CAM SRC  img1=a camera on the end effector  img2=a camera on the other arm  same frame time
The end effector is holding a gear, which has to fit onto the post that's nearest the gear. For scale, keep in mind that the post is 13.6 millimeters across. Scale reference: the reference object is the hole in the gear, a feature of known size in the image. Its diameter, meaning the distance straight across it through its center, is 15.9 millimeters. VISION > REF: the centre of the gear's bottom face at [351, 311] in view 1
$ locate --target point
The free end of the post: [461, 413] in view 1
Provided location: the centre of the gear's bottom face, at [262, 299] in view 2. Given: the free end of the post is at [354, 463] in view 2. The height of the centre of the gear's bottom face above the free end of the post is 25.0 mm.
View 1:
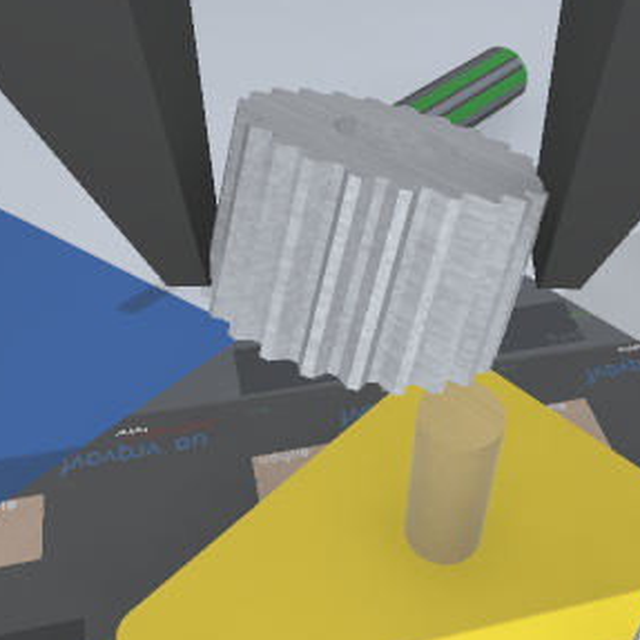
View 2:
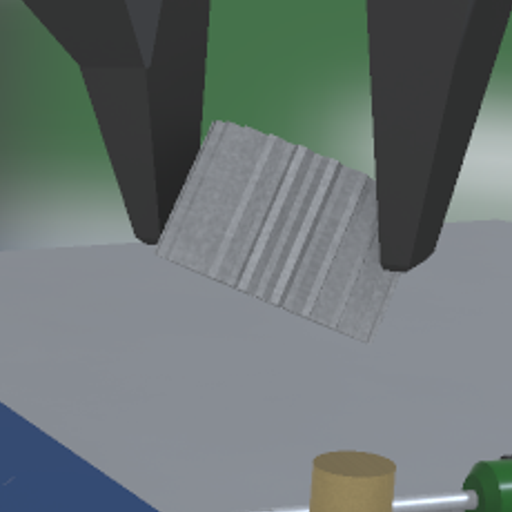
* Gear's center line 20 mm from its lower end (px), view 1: [389, 167]
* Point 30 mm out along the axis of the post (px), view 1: [485, 268]
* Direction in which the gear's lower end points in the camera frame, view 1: [-0.24, 0.90, 0.37]
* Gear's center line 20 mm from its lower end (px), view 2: [310, 188]
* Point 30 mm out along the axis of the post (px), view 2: [369, 280]
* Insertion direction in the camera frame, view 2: [-0.08, 1.00, -0.01]
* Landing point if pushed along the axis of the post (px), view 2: [250, 450]
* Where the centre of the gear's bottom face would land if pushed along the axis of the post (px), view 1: [348, 429]
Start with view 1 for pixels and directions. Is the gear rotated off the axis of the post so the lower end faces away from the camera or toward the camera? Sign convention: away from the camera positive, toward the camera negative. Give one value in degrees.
-20.1
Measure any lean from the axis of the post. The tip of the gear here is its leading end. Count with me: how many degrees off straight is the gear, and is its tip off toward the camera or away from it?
20.1 degrees, toward the camera.
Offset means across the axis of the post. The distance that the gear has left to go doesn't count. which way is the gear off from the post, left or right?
left
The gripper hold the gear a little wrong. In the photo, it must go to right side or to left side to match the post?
Right side
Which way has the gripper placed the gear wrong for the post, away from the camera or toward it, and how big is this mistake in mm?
Toward the camera, 5.4 mm.
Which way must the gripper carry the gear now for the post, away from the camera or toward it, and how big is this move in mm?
Away from the camera, 5.4 mm.
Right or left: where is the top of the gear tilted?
right
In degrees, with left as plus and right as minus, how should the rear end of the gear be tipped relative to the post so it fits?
+9.7°
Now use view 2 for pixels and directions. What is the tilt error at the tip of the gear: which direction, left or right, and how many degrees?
Left, 18.6°
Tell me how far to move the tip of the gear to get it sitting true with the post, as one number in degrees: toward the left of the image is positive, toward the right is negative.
-18.6°
